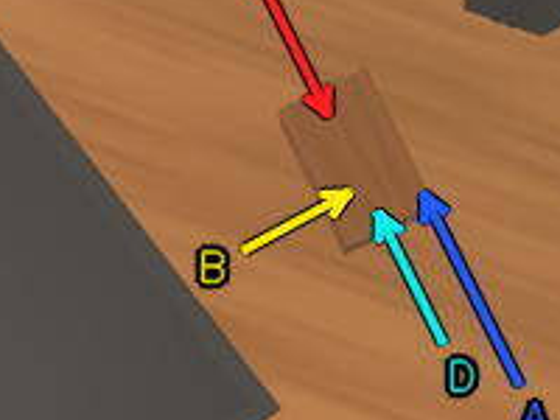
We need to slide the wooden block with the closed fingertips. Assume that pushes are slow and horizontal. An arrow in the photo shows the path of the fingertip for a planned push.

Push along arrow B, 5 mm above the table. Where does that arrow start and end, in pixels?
From (245, 249) to (347, 193)

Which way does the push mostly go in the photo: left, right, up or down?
right

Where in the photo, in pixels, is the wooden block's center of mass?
(354, 163)

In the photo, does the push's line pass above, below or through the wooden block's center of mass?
Below it

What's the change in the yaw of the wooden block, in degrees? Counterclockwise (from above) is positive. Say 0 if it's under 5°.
40
